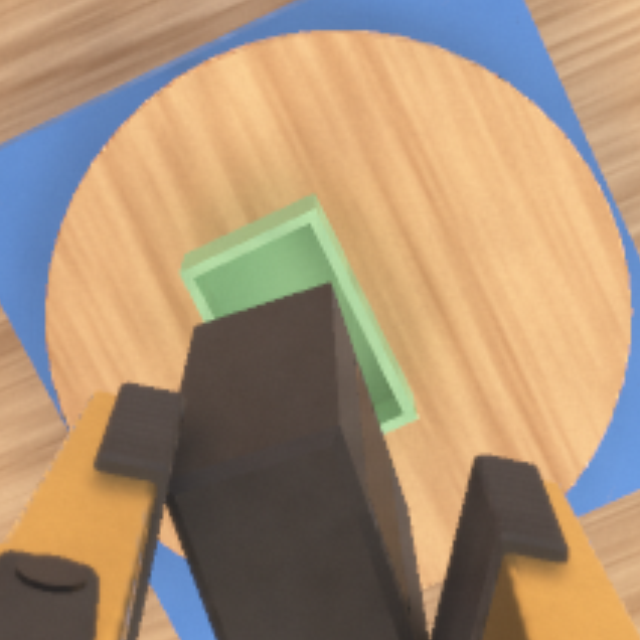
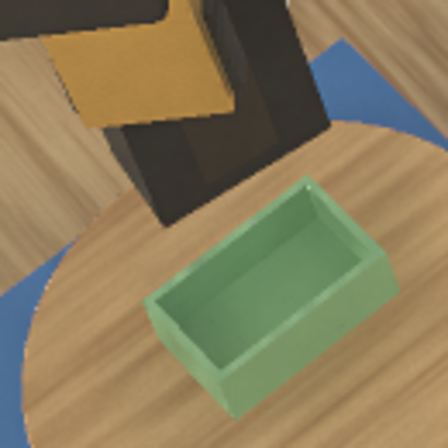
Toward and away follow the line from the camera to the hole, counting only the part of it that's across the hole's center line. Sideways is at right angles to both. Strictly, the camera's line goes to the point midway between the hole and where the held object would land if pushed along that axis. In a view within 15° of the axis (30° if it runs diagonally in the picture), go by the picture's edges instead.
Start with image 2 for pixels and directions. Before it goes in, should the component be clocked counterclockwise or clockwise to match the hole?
counterclockwise
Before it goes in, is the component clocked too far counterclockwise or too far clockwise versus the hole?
clockwise
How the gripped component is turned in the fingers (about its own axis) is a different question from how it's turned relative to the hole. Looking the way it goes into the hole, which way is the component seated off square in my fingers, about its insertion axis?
Counterclockwise
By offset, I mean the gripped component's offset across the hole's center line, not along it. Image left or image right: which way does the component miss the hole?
Image right
